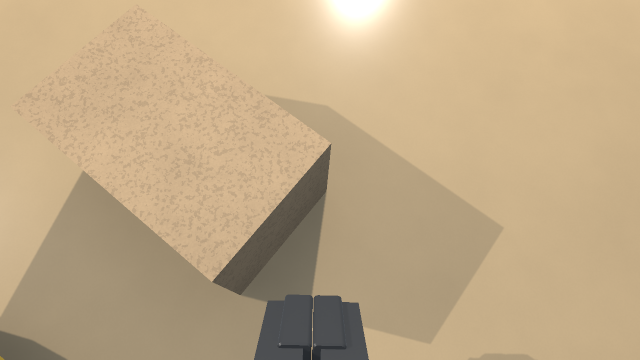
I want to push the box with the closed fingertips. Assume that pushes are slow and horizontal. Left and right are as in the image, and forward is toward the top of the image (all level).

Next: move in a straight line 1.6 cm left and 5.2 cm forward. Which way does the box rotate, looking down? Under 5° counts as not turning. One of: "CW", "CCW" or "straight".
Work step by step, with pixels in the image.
The push goes from [312, 325] to [272, 182].
In the image, it goes mostly up.
The center of mass is at [190, 154]. Projected to the push's height, it's at [175, 133].
The push's line passes right of the center of mass.
Pushing up, right of the center of mass, turns it counterclockwise.
Answer: CCW
